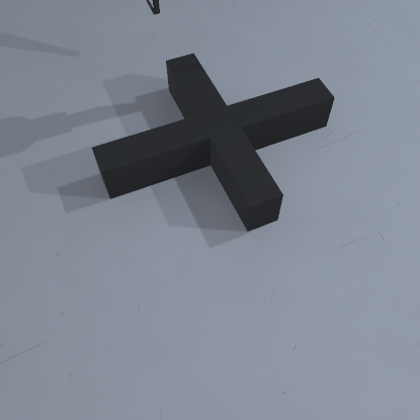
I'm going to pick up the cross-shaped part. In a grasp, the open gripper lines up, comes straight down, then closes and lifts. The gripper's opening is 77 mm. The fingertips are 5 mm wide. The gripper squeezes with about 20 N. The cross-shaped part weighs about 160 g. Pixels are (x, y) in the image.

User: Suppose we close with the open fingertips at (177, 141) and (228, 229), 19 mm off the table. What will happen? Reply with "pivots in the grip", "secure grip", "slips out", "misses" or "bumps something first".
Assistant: bumps something first
